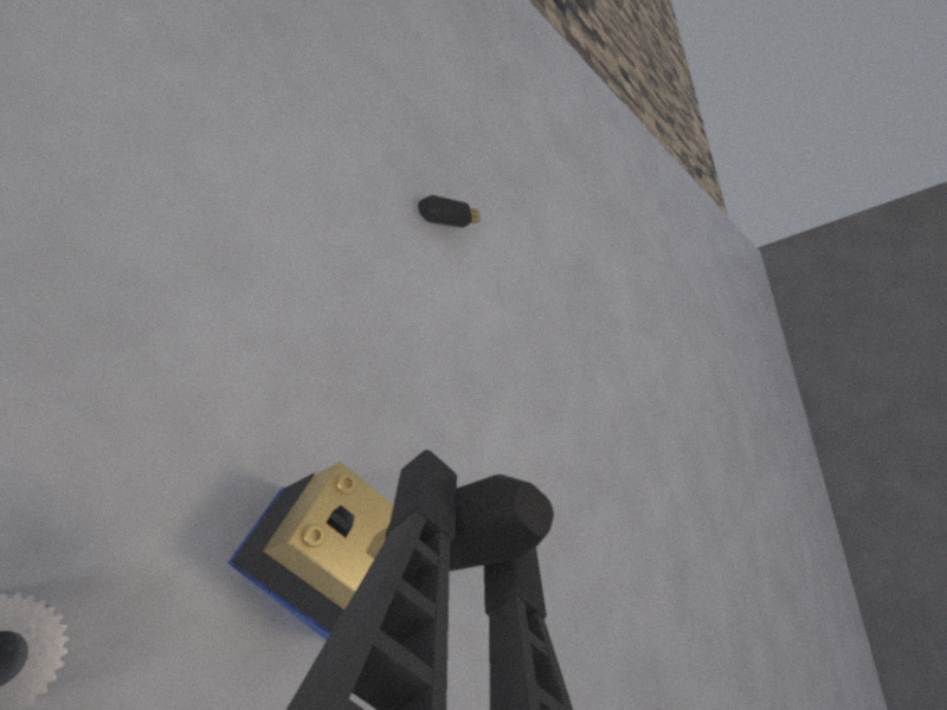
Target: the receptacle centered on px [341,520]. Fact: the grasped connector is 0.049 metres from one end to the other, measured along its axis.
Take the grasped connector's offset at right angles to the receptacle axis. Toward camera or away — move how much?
15.6 mm away from the camera.

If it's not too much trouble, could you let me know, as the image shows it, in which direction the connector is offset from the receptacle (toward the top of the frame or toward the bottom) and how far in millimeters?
Toward the bottom of the frame, 10.4 mm

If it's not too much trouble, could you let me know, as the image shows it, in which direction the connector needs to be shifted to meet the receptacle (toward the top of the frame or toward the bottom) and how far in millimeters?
Toward the top of the frame, 10.4 mm

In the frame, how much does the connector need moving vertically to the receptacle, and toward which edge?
10.4 mm, toward the top edge
